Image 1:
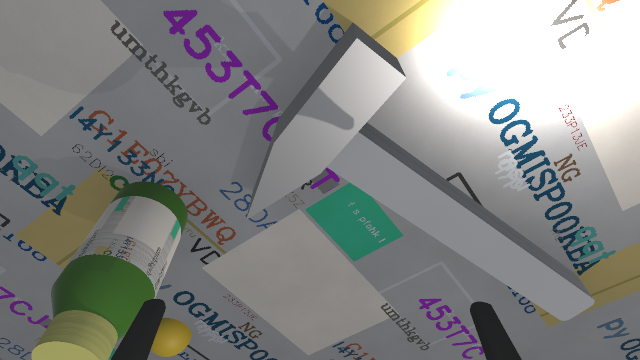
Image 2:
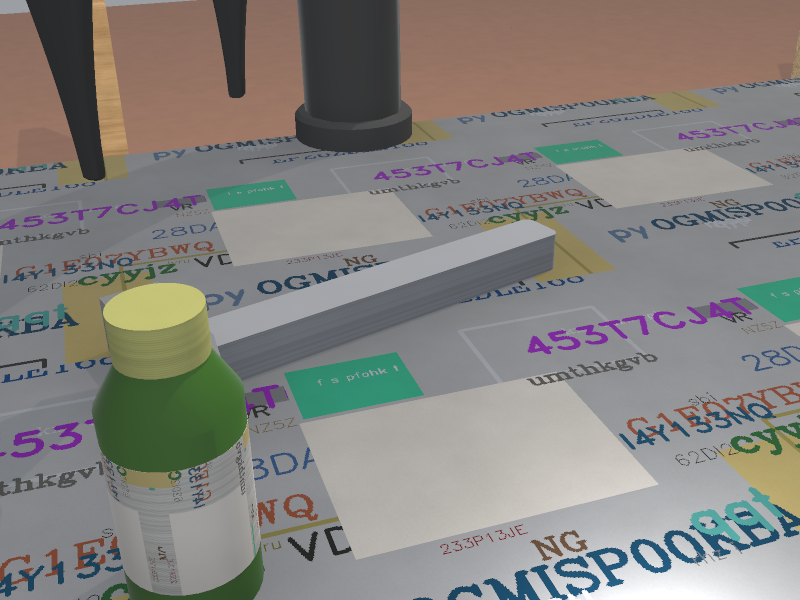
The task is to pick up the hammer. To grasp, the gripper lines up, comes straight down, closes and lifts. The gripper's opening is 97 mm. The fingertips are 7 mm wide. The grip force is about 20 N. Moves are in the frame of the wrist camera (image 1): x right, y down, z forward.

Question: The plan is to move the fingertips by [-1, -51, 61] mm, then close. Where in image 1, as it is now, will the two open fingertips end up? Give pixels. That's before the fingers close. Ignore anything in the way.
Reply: [211, 155] and [421, 157]

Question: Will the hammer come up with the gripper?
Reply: No.

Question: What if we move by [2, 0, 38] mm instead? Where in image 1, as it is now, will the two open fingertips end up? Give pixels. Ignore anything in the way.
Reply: [204, 277] and [443, 279]

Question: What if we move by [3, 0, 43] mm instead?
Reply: [209, 274] and [441, 276]
